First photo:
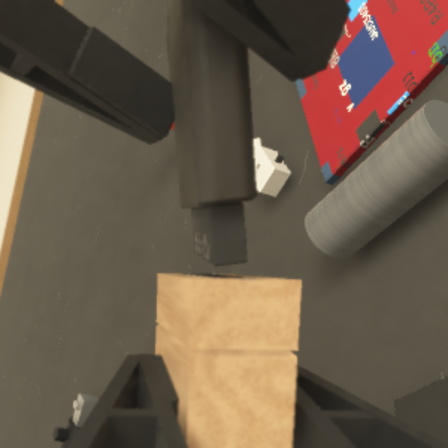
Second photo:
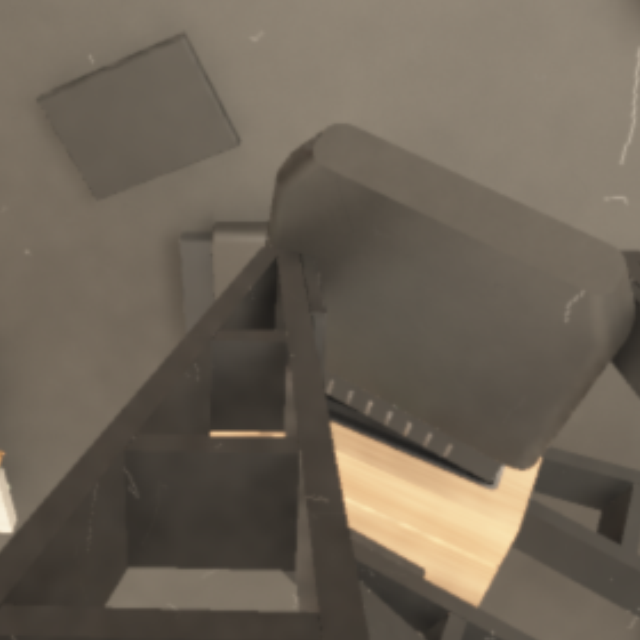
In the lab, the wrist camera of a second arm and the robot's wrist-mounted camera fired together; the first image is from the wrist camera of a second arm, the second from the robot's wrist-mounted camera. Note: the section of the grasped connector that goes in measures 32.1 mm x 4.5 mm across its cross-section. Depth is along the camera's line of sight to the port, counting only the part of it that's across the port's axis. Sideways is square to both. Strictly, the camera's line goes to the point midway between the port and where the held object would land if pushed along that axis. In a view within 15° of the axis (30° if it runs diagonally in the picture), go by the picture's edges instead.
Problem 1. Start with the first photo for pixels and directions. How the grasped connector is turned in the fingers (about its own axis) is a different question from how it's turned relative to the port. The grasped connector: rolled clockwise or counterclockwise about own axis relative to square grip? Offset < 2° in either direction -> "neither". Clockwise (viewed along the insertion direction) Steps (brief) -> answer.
Across its leading end, its midline runs from (202, 259) to (231, 255)
Square in the fingers, that would run from (205, 259) to (229, 255)
So it's rolled about 30° clockwise
Final answer: clockwise
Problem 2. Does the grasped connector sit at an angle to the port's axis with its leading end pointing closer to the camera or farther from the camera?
farther
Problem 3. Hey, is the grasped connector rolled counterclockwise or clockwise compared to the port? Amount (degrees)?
5° clockwise
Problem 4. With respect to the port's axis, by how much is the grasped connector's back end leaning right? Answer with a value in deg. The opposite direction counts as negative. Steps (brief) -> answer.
Leading end at (217, 257)
30 mm back along its center line: (202, 58)
If it were straight, that would be at (225, 59)
The difference has a component of 23.3 px left
At about 6.78 px/mm, that's 23.3 / 6.78 = 3.4 mm
Its back end leans asin(3.4 / 30) = 7° that way, so its leading end points right
Final answer: -7
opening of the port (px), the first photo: (216, 276)
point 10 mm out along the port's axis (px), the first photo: (218, 212)
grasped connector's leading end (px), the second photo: (382, 407)
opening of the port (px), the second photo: (378, 420)
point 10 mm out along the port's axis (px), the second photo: (391, 375)
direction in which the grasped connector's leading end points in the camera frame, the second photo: [-0.04, 0.58, 0.81]
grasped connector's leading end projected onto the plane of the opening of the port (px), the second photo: (378, 420)
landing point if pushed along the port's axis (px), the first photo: (216, 276)
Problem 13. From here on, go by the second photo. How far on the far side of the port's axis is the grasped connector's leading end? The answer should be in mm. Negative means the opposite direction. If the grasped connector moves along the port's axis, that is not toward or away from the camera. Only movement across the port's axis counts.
0.0
